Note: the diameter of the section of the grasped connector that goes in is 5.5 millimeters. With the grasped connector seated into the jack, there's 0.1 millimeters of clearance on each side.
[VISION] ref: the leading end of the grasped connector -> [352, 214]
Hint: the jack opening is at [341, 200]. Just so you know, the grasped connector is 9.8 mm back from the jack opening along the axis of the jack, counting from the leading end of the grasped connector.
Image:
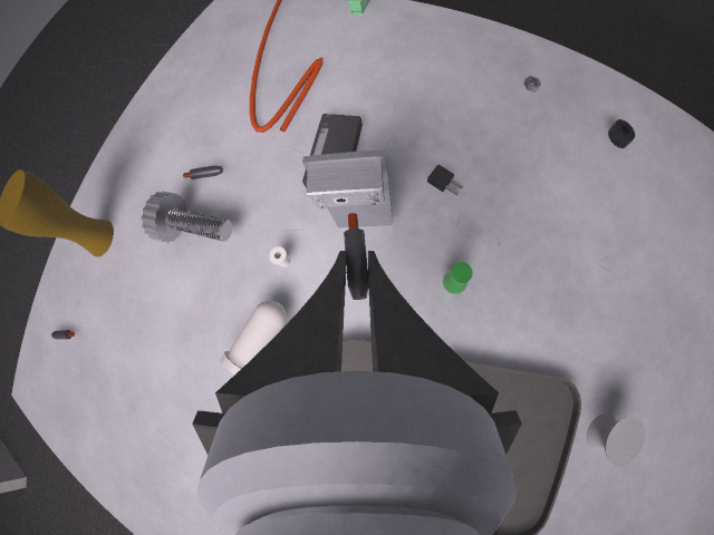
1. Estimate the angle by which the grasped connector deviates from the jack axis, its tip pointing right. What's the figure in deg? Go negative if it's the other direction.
-4

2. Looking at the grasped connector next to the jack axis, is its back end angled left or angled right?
Right

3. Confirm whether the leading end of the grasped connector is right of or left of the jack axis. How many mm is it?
Right, 6.4 mm

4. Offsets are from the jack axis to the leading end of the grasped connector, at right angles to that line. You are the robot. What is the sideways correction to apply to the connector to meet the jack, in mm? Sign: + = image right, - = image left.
-6.4 mm

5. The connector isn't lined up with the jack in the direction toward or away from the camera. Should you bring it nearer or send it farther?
Farther
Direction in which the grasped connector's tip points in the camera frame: [-0.08, -0.96, 0.26]
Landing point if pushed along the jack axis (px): [352, 197]
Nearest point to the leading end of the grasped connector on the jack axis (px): [340, 216]
